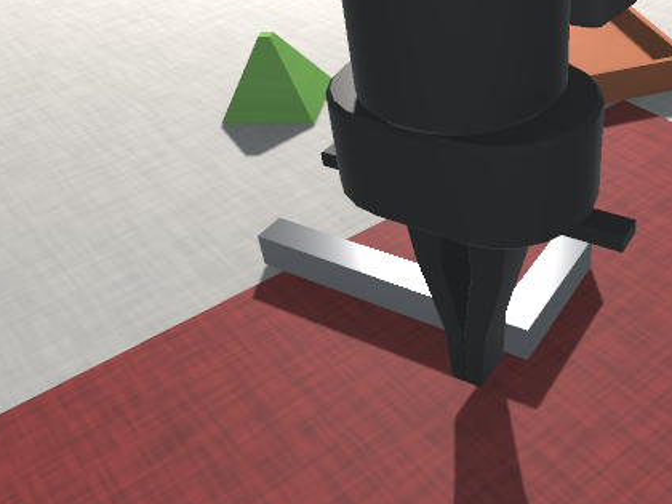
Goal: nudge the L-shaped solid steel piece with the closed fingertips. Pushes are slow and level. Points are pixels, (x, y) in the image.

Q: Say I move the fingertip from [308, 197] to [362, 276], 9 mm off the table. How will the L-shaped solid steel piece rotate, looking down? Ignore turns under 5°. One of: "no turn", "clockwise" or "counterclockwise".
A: counterclockwise
